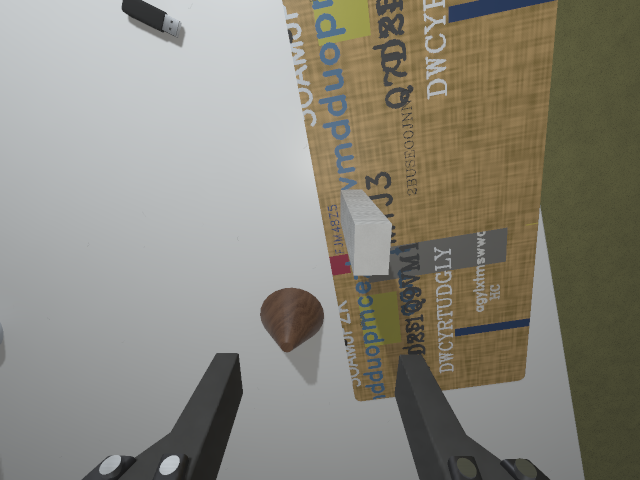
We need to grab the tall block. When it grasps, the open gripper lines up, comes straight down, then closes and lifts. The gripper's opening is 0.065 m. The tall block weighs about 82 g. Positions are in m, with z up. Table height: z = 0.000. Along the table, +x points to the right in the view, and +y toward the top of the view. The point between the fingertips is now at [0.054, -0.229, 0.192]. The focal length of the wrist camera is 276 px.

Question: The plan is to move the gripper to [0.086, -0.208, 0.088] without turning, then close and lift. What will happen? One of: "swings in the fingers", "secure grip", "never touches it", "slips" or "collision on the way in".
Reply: secure grip

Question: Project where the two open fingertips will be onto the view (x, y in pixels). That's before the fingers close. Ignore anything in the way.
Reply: [319, 242] and [406, 243]

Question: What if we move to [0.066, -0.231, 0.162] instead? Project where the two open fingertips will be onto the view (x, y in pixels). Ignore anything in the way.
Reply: [278, 333] and [403, 334]

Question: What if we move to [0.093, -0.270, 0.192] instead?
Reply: [333, 443] and [472, 444]

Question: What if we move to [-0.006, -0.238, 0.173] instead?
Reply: [130, 359] and [262, 360]

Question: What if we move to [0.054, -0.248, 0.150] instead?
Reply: [263, 342] and [375, 343]
